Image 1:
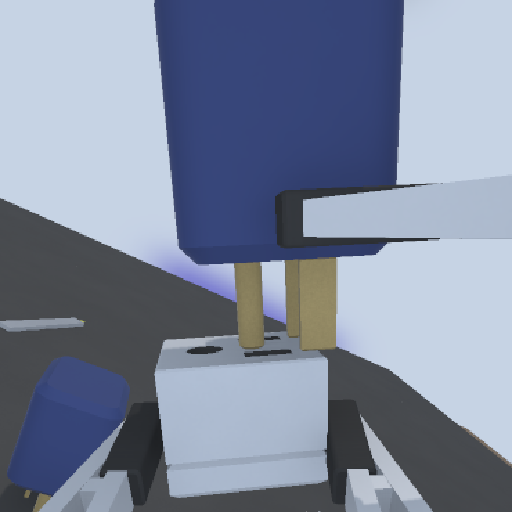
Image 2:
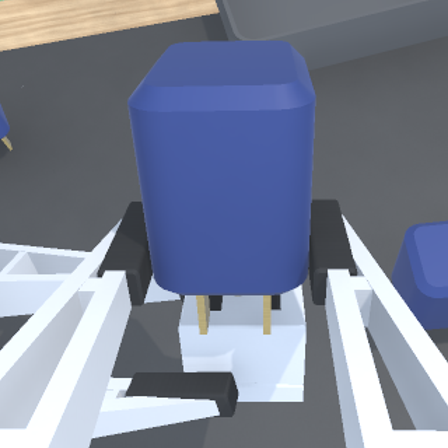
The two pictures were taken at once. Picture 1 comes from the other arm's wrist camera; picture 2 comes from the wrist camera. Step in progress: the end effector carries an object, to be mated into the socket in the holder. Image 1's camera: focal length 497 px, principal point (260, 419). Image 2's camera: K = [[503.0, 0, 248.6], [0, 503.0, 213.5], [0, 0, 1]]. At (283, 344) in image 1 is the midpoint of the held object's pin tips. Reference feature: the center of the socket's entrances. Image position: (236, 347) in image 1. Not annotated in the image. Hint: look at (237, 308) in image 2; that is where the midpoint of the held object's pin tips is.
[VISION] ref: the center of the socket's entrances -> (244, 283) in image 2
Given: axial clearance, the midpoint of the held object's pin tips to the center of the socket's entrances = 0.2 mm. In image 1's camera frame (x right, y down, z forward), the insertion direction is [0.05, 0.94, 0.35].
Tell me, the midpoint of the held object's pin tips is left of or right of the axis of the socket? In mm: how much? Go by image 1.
Right, 9 mm
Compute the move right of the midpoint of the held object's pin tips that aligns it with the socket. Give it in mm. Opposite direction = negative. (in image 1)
-9
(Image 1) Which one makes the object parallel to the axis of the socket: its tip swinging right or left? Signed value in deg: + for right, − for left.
0
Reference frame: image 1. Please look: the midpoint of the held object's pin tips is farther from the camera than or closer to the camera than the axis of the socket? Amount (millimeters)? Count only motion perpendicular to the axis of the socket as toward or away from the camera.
0 mm
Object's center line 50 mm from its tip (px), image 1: (272, 20)
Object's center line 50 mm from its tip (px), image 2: (226, 73)
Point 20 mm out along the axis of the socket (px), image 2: (241, 207)
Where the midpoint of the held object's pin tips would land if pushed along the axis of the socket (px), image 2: (237, 308)
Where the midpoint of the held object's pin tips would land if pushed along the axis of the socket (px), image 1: (283, 345)
